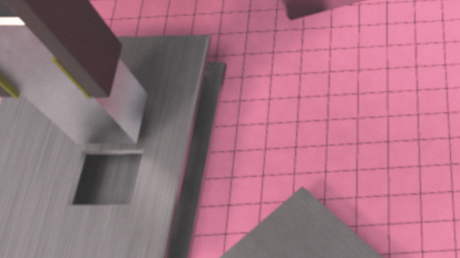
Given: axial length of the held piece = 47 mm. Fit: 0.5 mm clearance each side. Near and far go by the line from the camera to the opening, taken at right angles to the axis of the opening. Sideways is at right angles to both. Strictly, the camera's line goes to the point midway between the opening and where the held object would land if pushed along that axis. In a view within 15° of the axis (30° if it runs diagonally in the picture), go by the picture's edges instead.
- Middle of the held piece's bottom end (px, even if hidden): (114, 119)
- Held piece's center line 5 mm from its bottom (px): (104, 109)
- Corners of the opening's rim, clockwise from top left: (82, 150), (143, 149), (130, 204), (66, 205)
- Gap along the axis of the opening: 3.2 mm
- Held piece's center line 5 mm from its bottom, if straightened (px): (104, 108)
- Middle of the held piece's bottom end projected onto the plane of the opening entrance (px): (120, 126)

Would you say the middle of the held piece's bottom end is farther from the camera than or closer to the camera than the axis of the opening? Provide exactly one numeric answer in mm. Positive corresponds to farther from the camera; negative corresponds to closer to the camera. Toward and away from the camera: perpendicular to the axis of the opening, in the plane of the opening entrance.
11.0

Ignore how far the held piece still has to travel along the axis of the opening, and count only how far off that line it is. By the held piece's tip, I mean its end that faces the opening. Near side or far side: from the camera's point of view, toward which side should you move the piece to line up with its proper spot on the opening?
Near side

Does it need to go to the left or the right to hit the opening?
left

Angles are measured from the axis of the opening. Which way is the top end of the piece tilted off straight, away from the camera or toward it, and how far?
Toward the camera, 2 degrees

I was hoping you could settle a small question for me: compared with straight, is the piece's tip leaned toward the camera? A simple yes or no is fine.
No
